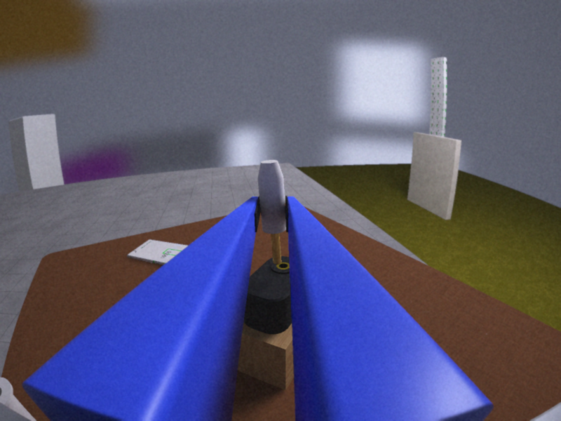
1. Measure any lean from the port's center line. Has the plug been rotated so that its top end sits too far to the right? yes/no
no
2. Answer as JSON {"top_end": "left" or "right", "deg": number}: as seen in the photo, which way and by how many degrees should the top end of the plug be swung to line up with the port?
{"top_end": "right", "deg": 3}
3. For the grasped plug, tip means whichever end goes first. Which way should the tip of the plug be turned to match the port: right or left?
Left
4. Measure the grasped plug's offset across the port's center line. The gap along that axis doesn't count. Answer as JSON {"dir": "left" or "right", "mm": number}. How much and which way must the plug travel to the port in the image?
{"dir": "right", "mm": 3.0}
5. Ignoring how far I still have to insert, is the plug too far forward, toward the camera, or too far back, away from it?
It's too far forward.
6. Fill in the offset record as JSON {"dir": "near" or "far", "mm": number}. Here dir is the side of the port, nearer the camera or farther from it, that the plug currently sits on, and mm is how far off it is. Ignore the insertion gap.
{"dir": "near", "mm": 9.4}
